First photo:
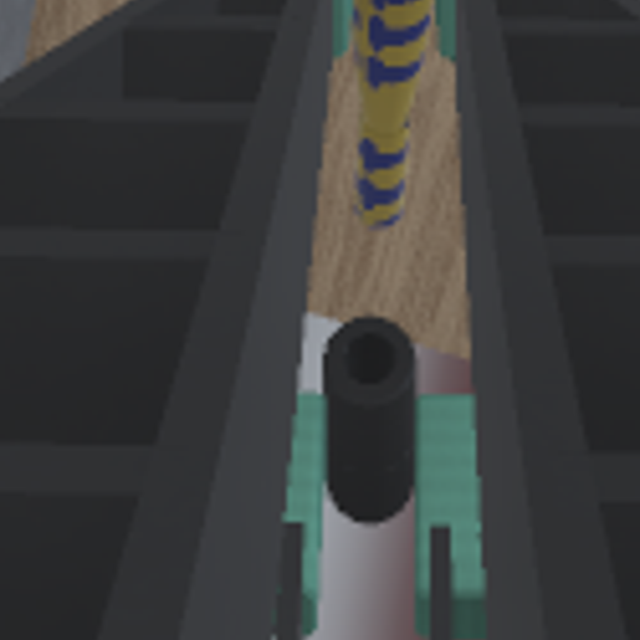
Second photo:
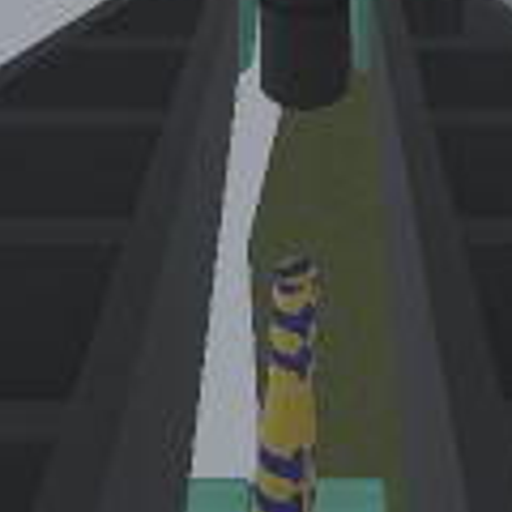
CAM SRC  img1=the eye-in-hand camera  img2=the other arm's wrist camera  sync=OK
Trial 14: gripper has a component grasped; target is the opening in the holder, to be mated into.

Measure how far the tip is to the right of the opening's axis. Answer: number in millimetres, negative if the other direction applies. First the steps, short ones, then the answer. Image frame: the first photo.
Tip at (378, 207), opening at (369, 357)
Gap along the axis ≈ 26.0 mm
Pushed straight in, it lands at (379, 356)
Its miss has a component of 9.8 px right
Scale that way ≈ 7.94 px/mm
Offset = 9.8 / 7.94 = 1.2 mm
So: +1.2

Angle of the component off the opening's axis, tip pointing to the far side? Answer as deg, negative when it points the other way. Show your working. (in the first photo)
If it were straight, the component would be seen about 40° from end-on
It's seen about 40° from end-on
Its back end leans 40 - 40 = 0°
So: 0
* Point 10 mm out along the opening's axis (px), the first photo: (369, 302)
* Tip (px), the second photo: (296, 271)
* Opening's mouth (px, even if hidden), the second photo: (305, 87)
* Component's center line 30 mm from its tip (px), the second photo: (285, 476)
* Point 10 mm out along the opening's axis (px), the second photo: (305, 158)
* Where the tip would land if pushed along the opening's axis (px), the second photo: (296, 86)
